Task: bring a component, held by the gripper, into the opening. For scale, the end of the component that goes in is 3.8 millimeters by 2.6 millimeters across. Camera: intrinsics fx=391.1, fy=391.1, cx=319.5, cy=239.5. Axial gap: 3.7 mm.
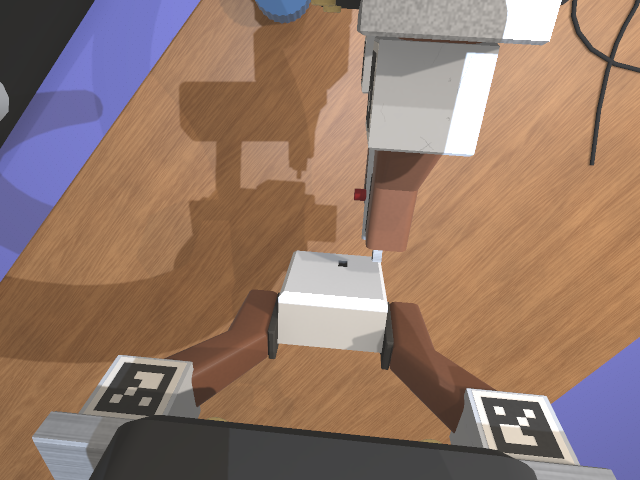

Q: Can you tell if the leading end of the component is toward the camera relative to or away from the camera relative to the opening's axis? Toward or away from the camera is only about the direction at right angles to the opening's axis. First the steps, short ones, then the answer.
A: Tip at (376,261), opening at (343,263)
Gap along the axis ≈ 3.7 mm
Pushed straight in, it lands at (374,272)
Its miss has a component of 5.0 px toward the camera
Scale that way ≈ 1.43 px/mm
Offset = 5.0 / 1.43 = 3.5 mm
Answer: Toward

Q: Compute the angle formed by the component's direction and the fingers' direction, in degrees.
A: 22 degrees

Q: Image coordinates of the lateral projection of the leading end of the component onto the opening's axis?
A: (343,252)
